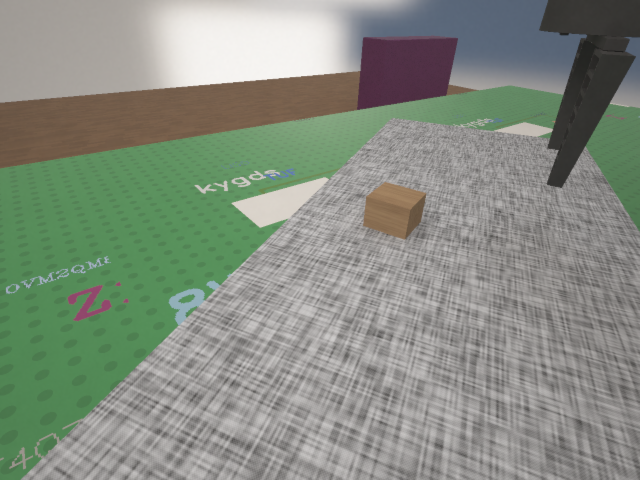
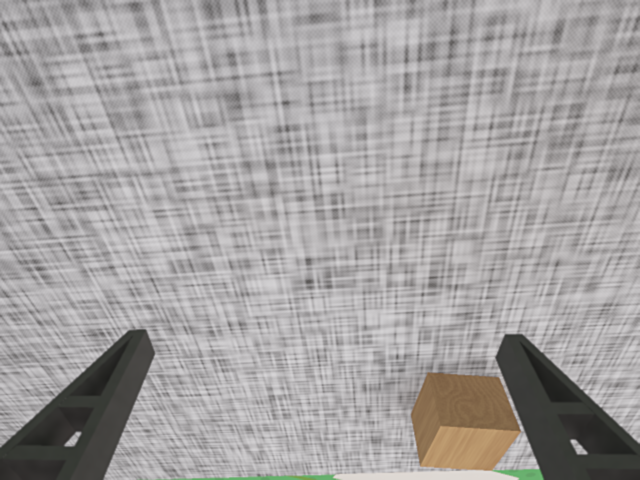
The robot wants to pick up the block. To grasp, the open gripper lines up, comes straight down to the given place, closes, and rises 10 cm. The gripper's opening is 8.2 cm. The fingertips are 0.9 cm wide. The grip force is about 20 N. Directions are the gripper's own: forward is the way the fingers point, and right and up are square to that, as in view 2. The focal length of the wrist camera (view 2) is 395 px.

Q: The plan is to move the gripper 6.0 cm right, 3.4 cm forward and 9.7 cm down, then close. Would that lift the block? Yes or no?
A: Yes

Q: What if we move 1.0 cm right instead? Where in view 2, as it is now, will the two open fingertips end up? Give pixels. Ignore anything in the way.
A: (193, 342) and (543, 346)

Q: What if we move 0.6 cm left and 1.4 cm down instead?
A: (139, 376) and (460, 380)

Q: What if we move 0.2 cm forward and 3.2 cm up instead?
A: (113, 223) and (540, 226)

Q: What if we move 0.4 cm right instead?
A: (167, 341) and (516, 345)
